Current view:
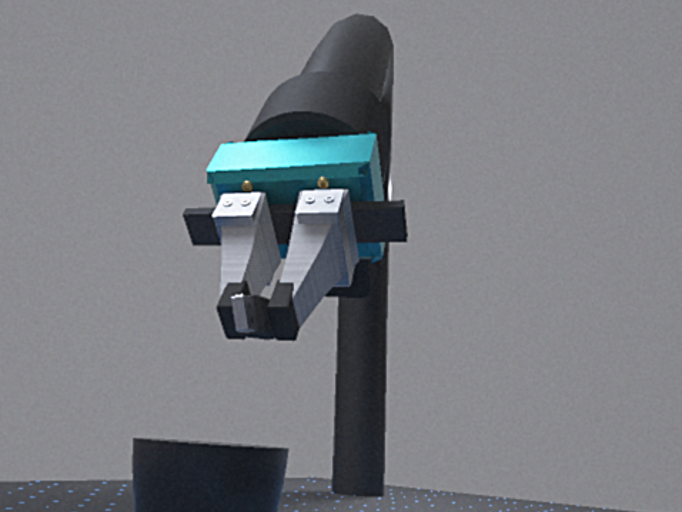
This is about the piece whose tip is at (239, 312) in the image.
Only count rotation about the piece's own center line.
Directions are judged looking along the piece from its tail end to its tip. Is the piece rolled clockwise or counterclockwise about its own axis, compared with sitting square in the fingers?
clockwise
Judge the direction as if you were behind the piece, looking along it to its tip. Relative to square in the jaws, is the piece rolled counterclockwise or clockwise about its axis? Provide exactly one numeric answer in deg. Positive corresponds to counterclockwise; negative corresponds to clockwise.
-12
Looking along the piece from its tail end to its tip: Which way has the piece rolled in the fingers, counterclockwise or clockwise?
clockwise
